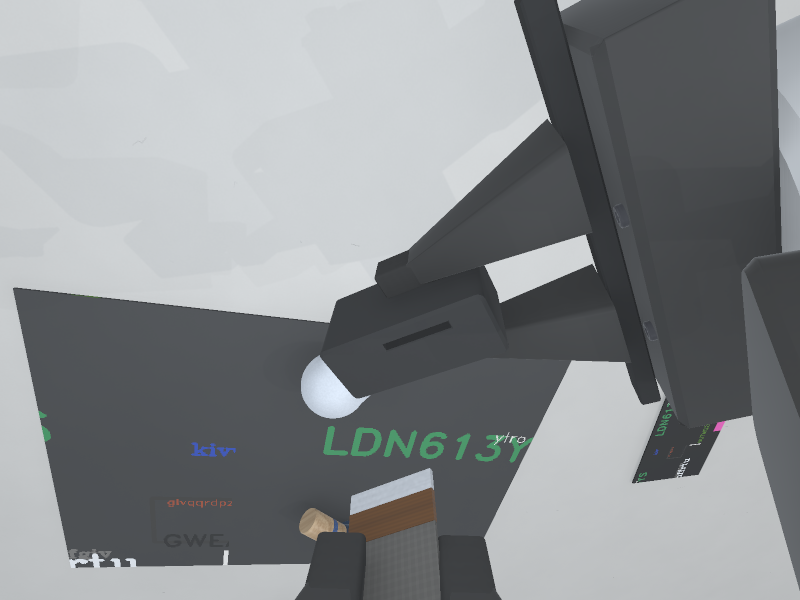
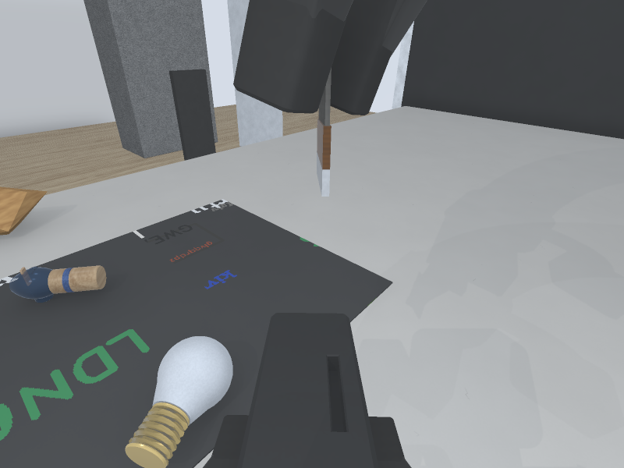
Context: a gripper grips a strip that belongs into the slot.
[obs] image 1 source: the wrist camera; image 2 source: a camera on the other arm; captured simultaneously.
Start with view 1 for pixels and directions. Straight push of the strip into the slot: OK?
No. Swing the strip's rear end 5 deg to the left and 2 deg further from the camera, pivoting on its leading end. Move the strip 3.5 mm to the right and 5.8 mm nearer to the camera. Then push it straight in.
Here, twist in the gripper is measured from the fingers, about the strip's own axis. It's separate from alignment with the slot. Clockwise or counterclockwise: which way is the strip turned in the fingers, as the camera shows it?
counterclockwise
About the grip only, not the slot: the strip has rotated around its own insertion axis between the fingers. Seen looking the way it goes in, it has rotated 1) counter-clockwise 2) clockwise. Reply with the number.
1
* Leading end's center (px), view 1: [390, 483]
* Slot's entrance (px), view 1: [416, 336]
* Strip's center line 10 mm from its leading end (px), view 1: [390, 535]
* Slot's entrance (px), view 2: [335, 387]
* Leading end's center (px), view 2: [322, 182]
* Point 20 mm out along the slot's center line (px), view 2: [339, 291]
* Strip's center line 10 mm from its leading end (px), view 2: [323, 121]
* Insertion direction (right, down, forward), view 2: [-0.01, 0.96, 0.29]
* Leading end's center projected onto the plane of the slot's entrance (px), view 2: [317, 366]
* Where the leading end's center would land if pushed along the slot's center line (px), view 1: [401, 352]
